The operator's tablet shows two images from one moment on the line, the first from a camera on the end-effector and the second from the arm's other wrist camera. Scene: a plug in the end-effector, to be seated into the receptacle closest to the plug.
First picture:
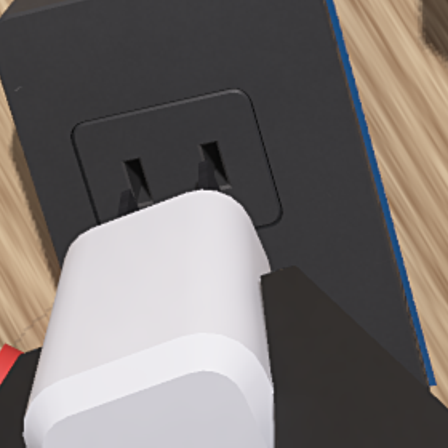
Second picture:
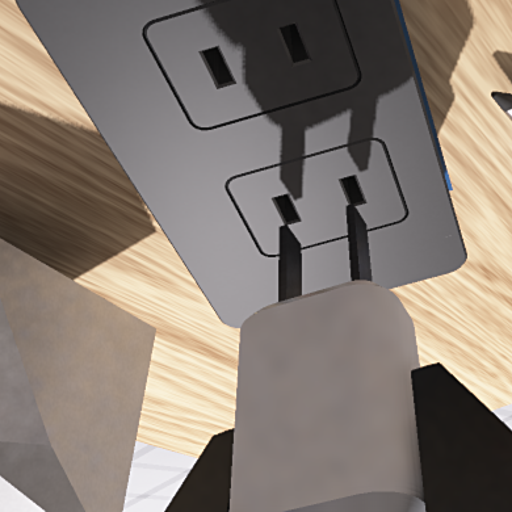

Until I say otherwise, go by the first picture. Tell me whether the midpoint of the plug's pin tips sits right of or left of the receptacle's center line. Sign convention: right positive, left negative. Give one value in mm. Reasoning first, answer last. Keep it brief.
Leading end at [172, 192], receptacle at [175, 174]
Gap along the axis ≈ 5.5 mm
Pushed straight in, it lands at [175, 174]
Its miss has a component of 0.5 px left
Scale that way ≈ 6.34 px/mm
Offset = 0.5 / 6.34 = 0.1 mm
Final answer: -0.1
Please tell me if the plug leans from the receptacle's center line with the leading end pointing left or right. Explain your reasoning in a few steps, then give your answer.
Leading end at [172, 192]
30 mm back along its center line: [164, 320]
If it were straight, that would be at [148, 324]
The difference has a component of 14.4 px right
At about 8.31 px/mm, that's 14.4 / 8.31 = 1.7 mm
Its rear end leans asin(1.7 / 30) = 3° that way, so its leading end points left
Final answer: left
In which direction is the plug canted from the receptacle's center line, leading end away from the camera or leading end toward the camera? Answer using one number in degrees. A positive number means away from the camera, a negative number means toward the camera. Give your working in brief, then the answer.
If it were straight, the plug would be seen about 30° from end-on
It's seen about 29° from end-on
Its rear end leans 30 - 29 = 1° toward the camera, so its leading end points away from the camera
Final answer: 1
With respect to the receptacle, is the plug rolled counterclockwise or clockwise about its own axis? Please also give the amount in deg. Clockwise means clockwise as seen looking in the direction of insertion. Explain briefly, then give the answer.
Across its leading end, its midline runs from [129, 208] to [215, 176]
Matched to the receptacle, that would run from [127, 203] to [217, 181]
So it's rolled about 7° counterclockwise
Final answer: counterclockwise, 7°
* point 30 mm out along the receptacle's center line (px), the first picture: [154, 295]
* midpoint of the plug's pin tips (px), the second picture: [323, 224]
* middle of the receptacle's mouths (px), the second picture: [319, 200]
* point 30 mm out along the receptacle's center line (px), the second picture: [338, 352]
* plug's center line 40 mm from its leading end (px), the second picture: [333, 463]
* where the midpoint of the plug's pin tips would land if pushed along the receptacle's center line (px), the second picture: [320, 200]
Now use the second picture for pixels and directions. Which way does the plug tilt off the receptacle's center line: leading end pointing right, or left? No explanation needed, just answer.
right
